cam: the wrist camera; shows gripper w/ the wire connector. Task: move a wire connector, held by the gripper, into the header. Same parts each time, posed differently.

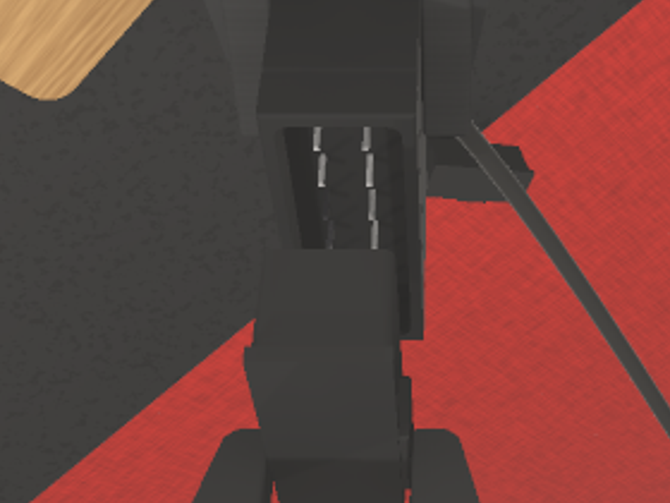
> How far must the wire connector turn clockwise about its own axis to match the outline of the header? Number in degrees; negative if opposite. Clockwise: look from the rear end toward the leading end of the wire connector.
0.0

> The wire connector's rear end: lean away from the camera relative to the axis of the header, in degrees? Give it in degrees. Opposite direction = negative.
0.0

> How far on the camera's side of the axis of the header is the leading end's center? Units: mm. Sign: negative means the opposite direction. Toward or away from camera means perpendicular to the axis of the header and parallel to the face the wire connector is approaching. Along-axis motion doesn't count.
0.0

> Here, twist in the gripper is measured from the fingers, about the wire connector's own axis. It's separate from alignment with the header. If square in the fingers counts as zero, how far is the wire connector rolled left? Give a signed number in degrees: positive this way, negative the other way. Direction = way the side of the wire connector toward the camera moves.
0.0
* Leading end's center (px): (342, 354)
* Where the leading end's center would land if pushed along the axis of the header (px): (349, 242)

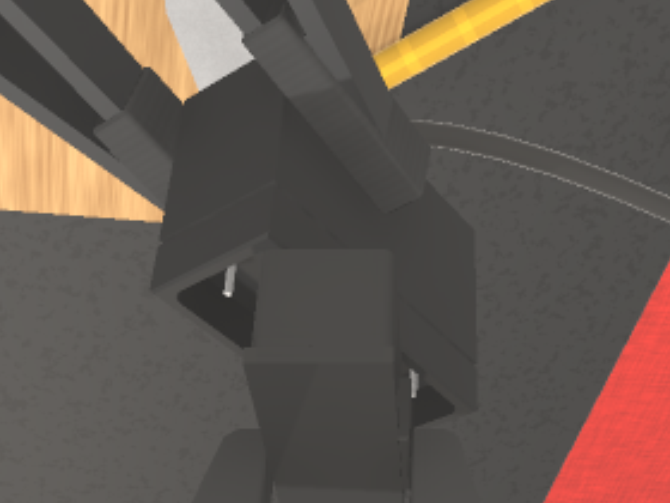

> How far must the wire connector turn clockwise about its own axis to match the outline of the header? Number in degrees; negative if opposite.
-33.6

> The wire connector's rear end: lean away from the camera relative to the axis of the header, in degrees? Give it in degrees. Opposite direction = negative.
0.0

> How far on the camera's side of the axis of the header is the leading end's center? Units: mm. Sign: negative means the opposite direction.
+5.3

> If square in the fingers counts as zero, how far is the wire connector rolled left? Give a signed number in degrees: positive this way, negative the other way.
0.0
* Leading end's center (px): (342, 354)
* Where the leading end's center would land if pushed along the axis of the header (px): (343, 333)

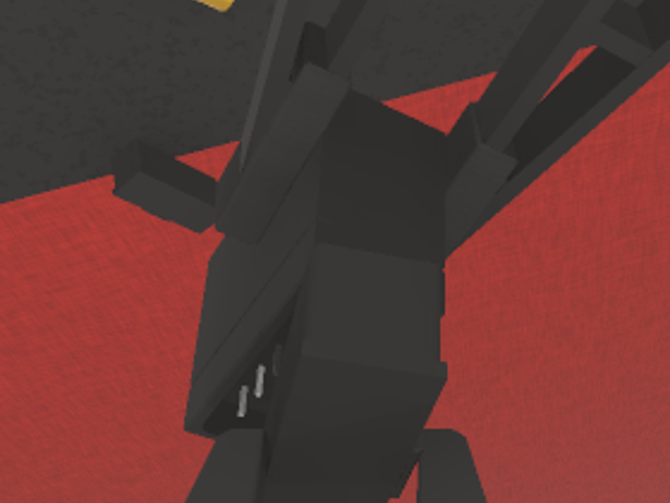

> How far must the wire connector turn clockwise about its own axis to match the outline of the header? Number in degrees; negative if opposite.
+15.9

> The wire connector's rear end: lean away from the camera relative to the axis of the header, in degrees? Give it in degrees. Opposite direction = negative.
0.0

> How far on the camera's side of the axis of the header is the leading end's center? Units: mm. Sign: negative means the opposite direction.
+15.3

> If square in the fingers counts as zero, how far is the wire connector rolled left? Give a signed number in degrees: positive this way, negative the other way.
-15.8
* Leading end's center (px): (344, 354)
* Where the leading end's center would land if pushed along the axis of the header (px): (347, 311)
